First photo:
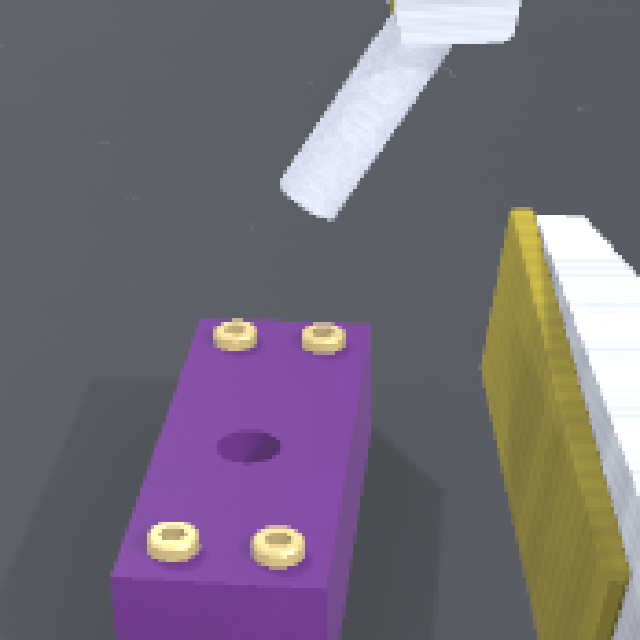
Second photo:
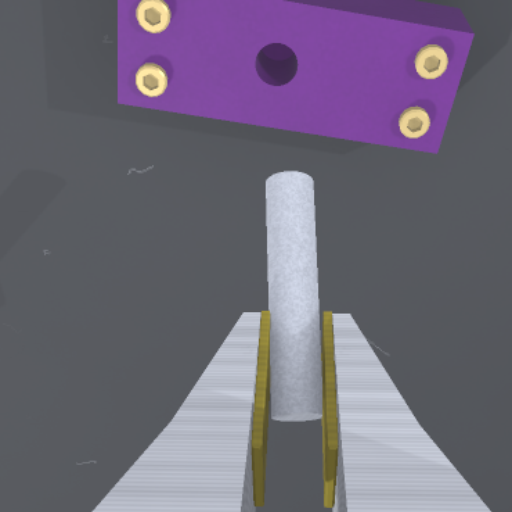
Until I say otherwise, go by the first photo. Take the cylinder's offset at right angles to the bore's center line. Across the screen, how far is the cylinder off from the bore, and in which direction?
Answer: 6.7 mm to the right

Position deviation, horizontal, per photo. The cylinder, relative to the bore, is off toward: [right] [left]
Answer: Right

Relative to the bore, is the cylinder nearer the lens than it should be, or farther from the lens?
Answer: Farther

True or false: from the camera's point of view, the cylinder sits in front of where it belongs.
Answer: False

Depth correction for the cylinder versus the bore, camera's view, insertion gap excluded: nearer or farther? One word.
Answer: nearer

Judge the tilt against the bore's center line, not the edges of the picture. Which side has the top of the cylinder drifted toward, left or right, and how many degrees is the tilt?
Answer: Right, 34.4°

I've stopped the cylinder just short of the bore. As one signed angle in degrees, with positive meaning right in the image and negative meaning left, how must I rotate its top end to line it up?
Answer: -34.4°

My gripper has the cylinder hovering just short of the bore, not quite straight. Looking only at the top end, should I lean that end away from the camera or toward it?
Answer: Toward the camera.

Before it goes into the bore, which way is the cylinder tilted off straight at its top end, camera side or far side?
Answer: Far side

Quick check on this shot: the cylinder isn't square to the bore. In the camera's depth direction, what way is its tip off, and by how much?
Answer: Toward the camera, 3.9°
